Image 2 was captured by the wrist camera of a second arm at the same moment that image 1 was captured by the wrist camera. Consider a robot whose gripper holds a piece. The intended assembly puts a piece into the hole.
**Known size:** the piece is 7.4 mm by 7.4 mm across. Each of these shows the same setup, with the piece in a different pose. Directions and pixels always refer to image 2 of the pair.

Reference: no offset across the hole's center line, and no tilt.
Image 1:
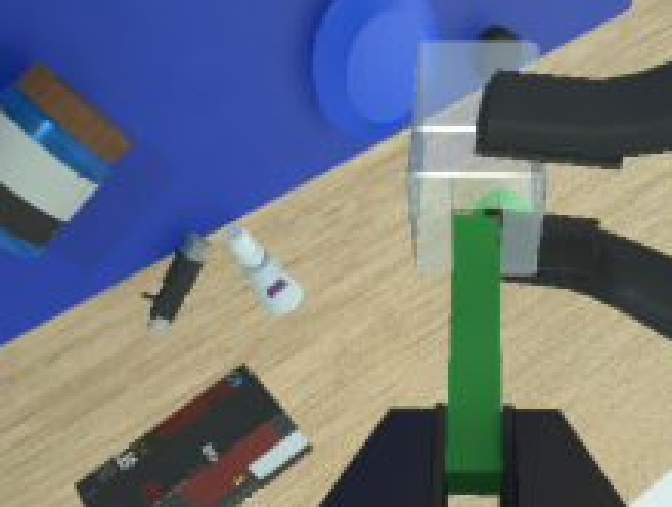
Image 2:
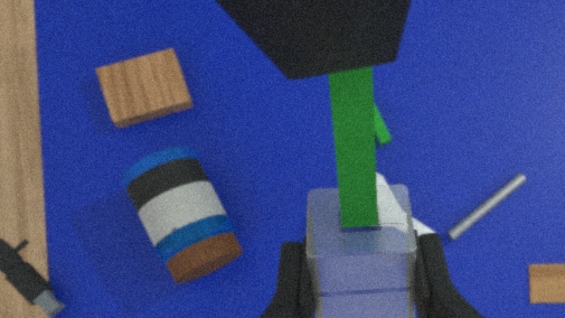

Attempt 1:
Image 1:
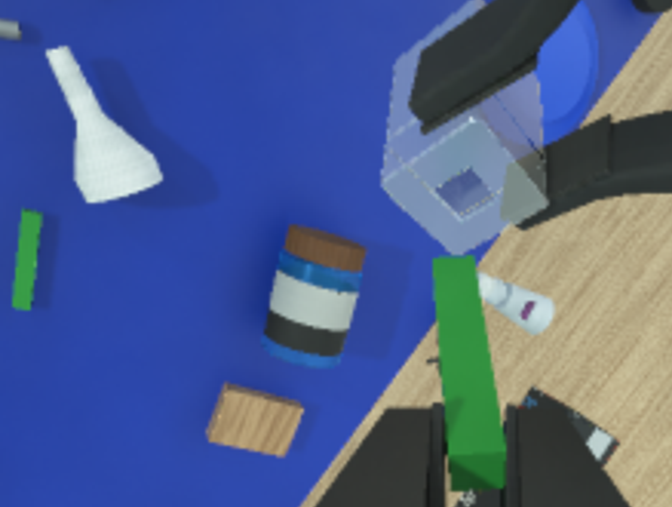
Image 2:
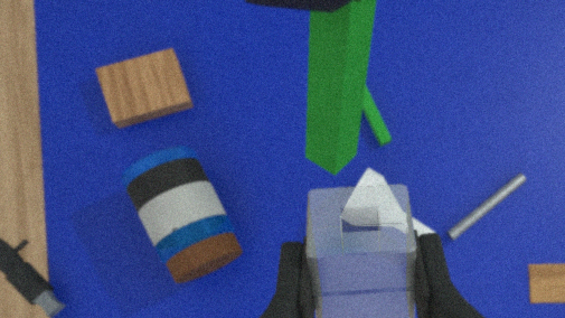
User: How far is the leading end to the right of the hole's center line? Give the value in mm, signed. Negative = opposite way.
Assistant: -4.8
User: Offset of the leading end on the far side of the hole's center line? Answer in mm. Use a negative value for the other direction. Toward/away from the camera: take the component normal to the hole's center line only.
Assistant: 6.3
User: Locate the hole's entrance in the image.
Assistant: (359, 217)
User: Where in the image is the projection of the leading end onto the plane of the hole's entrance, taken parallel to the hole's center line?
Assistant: (335, 200)
